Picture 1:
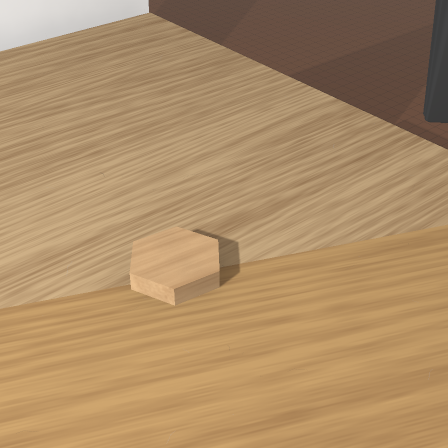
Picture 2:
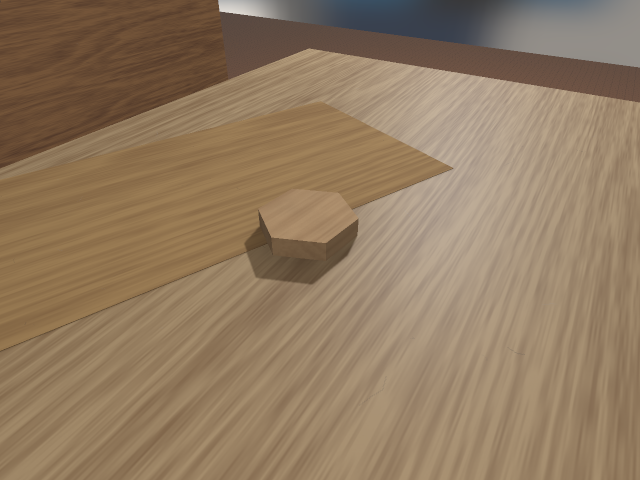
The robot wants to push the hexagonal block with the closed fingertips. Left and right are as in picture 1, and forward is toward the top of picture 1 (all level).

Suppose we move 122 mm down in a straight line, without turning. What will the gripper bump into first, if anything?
Nothing
